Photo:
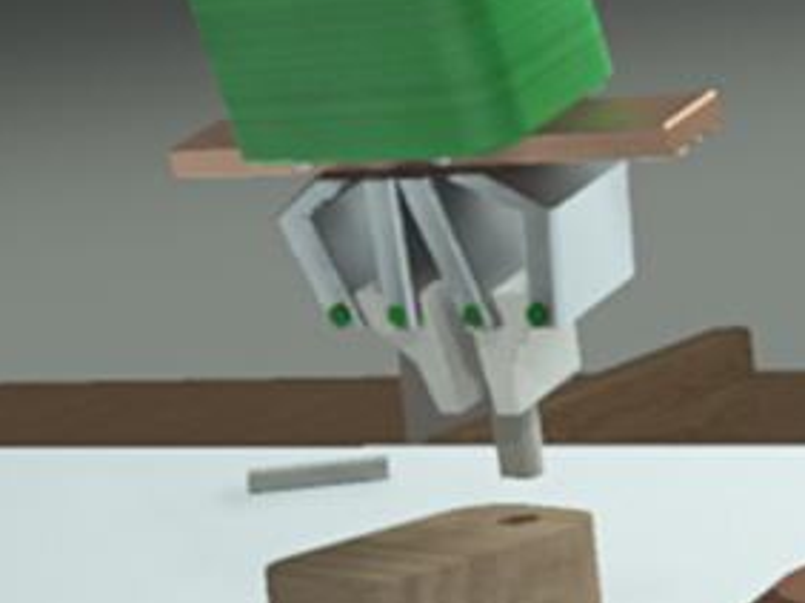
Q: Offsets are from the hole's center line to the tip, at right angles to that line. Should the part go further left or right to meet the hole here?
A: left
